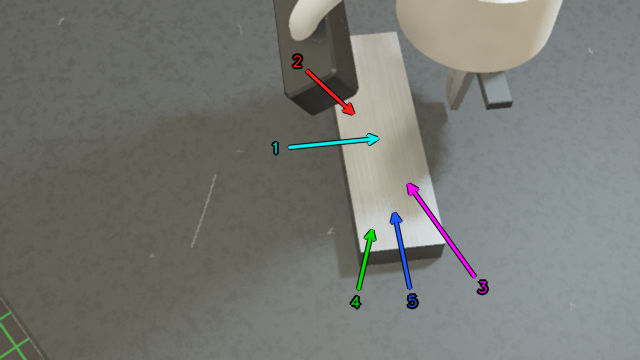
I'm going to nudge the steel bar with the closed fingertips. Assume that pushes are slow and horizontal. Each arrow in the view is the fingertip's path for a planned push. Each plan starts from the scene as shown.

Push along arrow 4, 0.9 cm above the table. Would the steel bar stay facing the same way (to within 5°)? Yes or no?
Yes

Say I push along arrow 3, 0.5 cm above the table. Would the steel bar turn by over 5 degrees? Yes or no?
Yes
